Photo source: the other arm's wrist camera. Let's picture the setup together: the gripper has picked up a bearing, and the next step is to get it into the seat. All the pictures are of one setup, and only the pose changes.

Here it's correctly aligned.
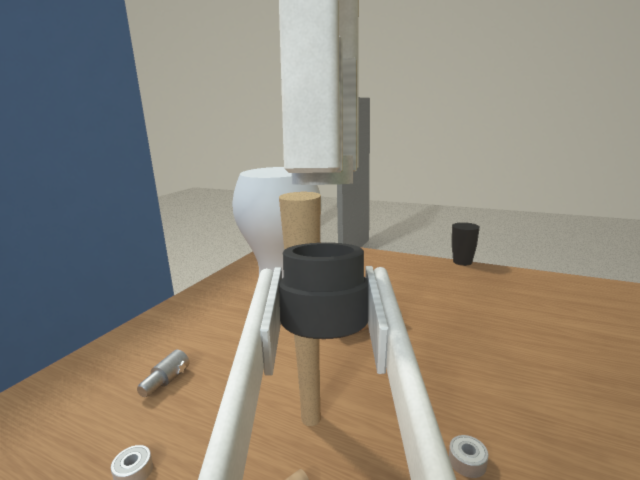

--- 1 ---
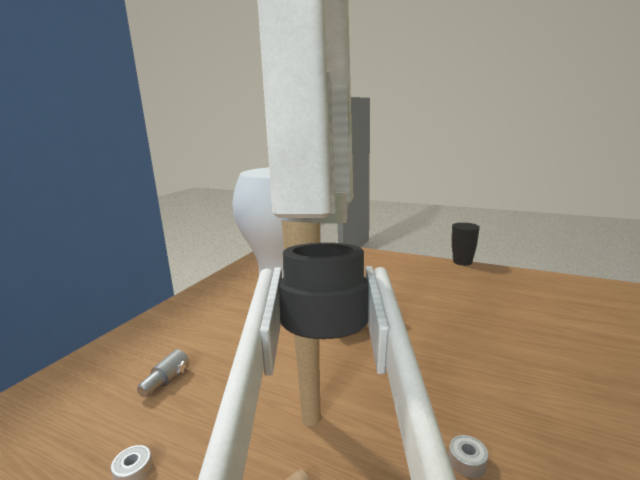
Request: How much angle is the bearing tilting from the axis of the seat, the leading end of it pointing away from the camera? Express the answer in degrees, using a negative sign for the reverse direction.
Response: -4
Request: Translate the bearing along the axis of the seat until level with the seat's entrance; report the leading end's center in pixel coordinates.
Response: x=314, y=256

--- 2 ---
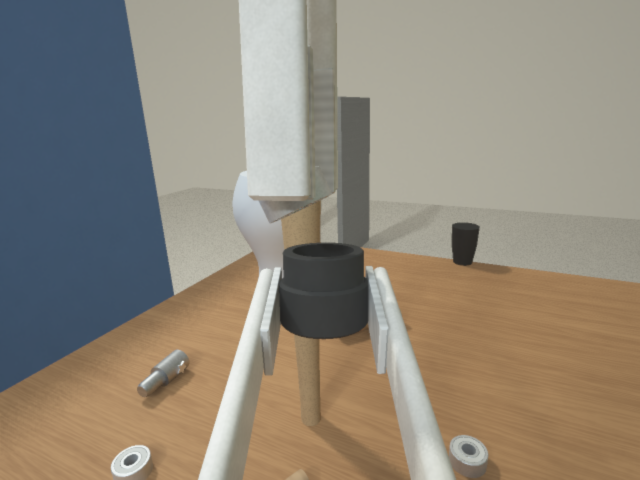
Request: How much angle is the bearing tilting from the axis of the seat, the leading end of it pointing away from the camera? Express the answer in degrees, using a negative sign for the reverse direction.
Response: -7
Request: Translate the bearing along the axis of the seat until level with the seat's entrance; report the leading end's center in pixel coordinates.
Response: x=302, y=260

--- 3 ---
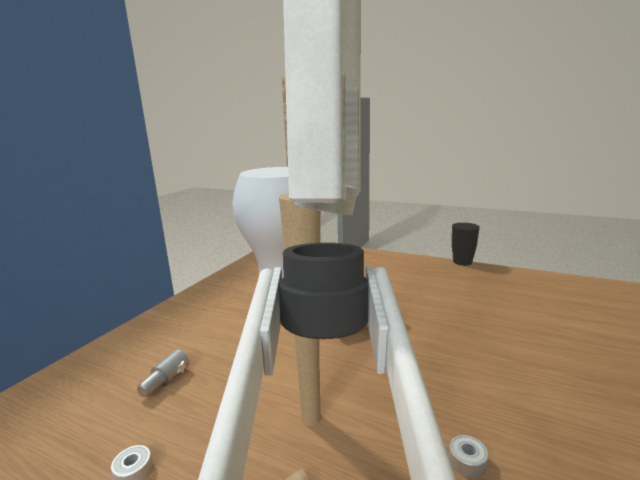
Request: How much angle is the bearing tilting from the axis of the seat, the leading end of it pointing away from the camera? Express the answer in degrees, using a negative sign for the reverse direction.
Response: 0
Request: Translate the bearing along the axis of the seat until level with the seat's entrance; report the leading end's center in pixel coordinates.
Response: x=323, y=248

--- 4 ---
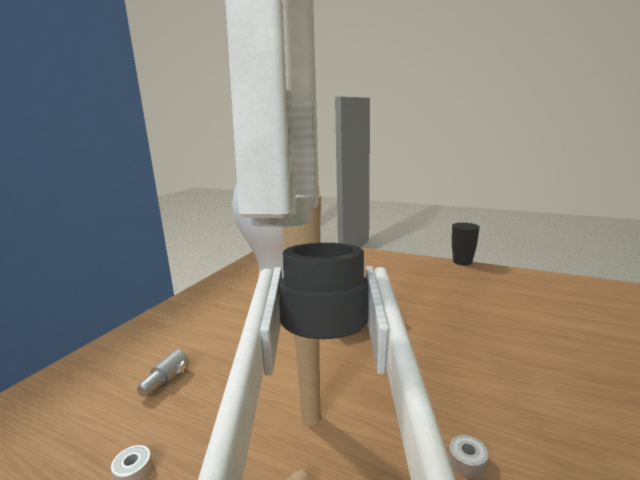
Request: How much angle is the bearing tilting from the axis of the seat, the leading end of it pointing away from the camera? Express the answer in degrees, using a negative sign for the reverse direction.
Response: 0
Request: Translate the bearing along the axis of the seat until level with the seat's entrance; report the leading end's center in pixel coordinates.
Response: x=282, y=248

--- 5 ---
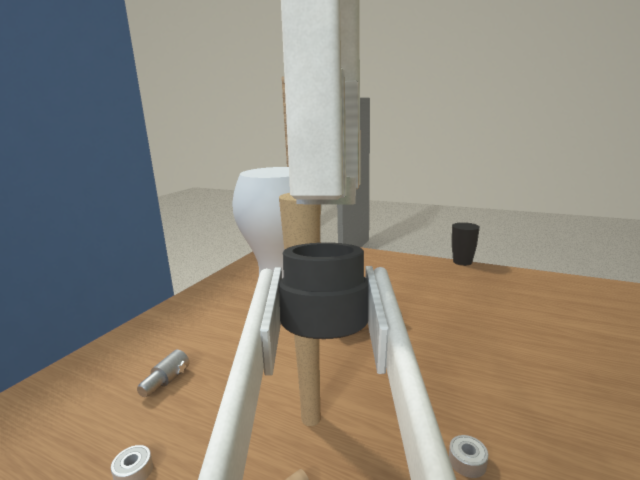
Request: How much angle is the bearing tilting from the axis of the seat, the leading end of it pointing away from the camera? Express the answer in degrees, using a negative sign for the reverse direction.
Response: -4
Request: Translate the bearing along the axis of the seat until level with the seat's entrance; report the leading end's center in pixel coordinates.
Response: x=326, y=247
